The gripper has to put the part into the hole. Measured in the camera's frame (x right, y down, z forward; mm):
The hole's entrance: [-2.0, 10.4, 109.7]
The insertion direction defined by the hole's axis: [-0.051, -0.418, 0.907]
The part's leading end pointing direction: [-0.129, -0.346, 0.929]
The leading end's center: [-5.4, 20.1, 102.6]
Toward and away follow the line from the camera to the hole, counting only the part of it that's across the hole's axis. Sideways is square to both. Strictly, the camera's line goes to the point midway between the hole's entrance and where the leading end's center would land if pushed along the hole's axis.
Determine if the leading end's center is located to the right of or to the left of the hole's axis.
Left
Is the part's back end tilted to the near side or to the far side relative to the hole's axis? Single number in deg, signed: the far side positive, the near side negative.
-4
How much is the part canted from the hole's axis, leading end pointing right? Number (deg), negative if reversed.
-5
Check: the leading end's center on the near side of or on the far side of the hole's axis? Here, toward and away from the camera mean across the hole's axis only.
Far side
